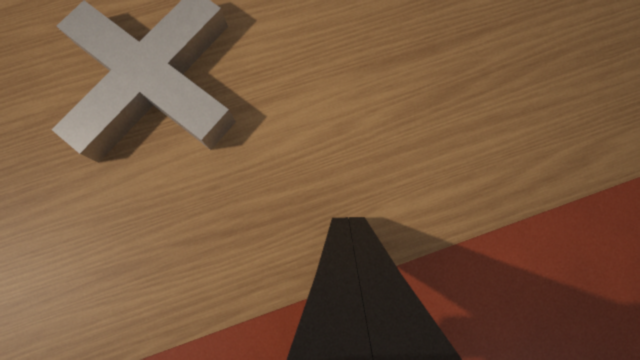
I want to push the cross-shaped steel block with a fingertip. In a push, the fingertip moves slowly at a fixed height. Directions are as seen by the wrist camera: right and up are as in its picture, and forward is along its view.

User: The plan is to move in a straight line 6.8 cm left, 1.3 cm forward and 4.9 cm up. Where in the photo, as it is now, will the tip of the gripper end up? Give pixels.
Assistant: [196, 113]

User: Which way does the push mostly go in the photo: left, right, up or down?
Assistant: left

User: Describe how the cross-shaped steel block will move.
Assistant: It slides along with almost no turn.
